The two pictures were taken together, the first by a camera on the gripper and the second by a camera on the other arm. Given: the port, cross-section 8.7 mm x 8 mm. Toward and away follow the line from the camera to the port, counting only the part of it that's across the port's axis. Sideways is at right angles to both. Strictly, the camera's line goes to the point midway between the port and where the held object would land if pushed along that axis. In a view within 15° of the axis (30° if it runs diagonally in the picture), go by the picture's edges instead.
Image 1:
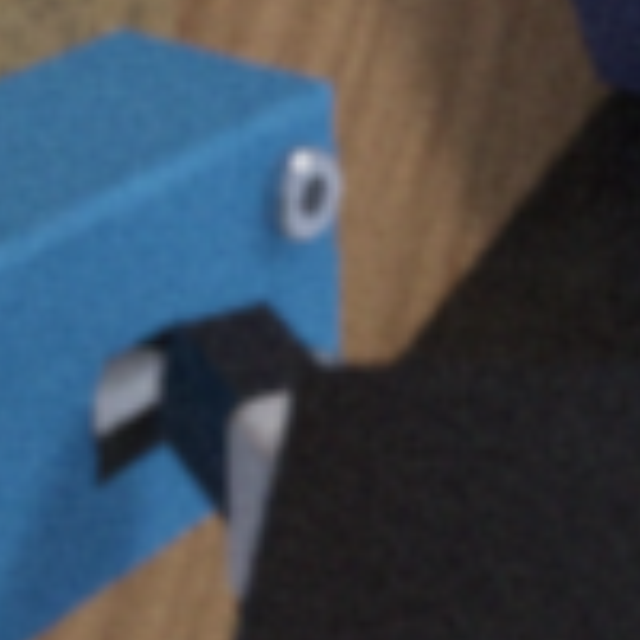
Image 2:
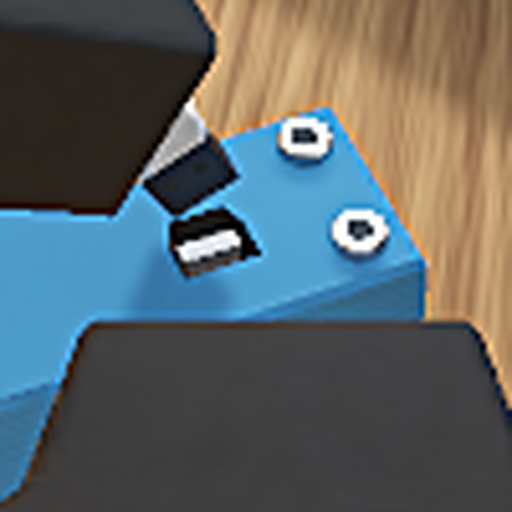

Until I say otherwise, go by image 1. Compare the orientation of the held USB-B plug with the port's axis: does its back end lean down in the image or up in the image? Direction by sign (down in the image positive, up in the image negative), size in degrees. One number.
20

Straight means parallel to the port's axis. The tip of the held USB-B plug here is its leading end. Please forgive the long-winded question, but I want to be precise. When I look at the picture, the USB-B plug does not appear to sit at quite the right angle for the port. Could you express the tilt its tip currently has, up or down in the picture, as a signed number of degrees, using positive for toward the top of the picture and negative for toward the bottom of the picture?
+20°

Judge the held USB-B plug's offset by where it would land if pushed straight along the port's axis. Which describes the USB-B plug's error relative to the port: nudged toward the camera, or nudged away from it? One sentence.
It's nudged toward the camera.

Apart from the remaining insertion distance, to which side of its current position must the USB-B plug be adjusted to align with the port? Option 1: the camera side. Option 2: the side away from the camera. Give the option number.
2

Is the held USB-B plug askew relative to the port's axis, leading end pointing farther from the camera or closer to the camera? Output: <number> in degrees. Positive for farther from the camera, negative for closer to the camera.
18

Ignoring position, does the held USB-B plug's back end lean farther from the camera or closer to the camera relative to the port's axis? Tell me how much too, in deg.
18° closer

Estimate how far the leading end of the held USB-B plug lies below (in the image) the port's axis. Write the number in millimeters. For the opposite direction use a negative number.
-3.5

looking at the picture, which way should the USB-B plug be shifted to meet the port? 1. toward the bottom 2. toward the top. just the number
1
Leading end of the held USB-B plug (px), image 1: (220, 362)
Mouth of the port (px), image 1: (143, 399)
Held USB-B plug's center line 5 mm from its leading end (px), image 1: (256, 406)
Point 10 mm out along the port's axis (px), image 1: (272, 447)
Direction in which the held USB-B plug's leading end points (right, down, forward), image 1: [-0.52, -0.37, 0.77]
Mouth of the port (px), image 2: (209, 240)
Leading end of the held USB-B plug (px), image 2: (195, 173)
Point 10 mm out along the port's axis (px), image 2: (206, 176)
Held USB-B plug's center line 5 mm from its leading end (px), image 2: (175, 153)
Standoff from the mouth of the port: 6.1 mm
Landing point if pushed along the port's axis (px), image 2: (197, 211)
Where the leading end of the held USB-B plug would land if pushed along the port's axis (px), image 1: (142, 335)
